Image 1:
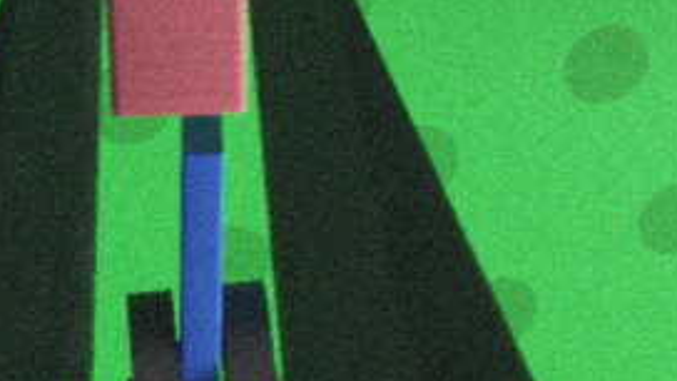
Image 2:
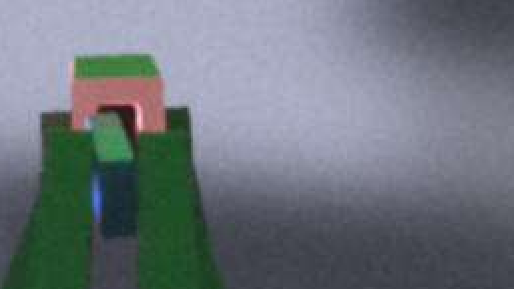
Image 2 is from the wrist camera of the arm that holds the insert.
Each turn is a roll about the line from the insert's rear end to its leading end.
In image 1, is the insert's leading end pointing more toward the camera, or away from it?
toward
